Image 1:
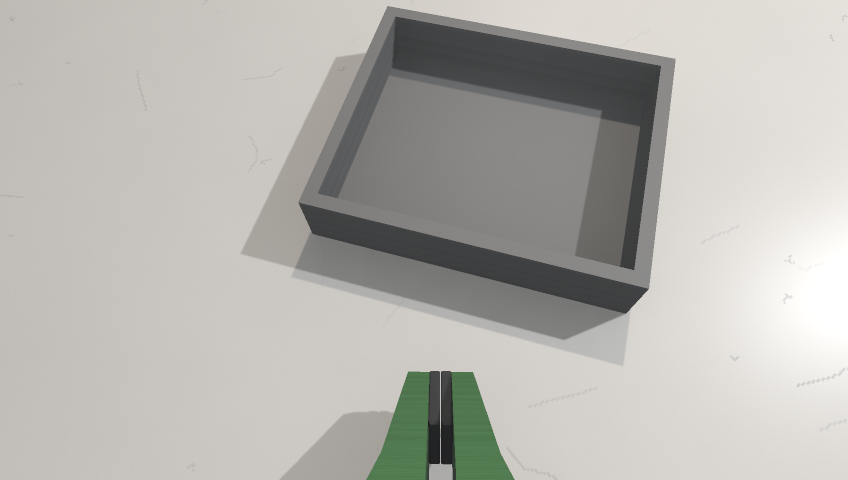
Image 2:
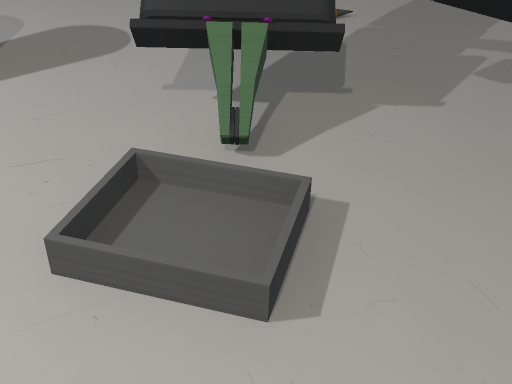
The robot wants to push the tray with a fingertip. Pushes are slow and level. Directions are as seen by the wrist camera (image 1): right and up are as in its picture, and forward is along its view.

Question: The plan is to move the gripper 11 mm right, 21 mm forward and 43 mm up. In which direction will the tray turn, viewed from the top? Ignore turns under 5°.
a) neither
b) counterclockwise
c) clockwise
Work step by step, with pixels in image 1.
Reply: The push goes from (440, 390) to (476, 215).
In image 1, it goes mostly up.
The center of mass is at (494, 152). Projected to the push's height, it's at (496, 142).
The push's line passes through the center of mass.
Pushing up, through the center of mass, slides it with almost no turn.
Answer: a
